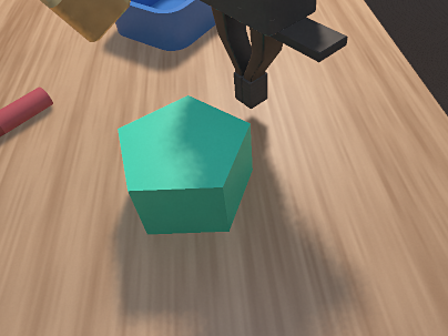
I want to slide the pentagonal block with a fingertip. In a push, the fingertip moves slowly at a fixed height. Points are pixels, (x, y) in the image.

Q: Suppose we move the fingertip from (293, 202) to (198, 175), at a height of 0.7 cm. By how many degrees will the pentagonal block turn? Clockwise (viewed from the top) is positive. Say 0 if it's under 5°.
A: -18
